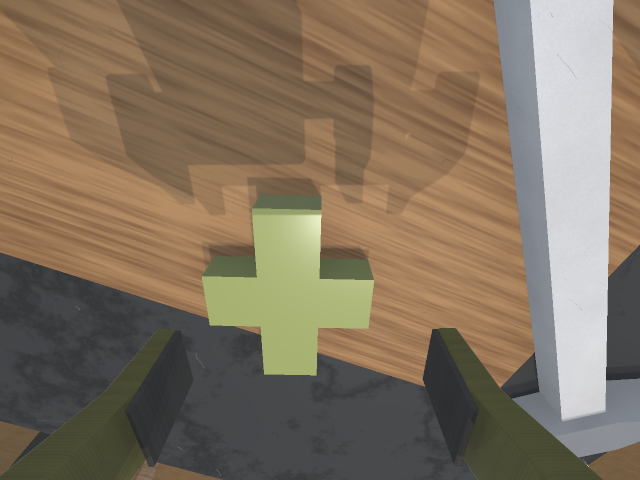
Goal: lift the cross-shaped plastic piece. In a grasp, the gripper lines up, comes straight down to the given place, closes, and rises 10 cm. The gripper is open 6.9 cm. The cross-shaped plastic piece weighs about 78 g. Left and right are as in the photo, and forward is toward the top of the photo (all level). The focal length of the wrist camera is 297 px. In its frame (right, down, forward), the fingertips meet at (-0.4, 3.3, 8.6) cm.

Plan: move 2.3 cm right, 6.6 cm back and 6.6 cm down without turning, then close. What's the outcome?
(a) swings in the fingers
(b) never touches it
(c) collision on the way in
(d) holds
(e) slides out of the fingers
c
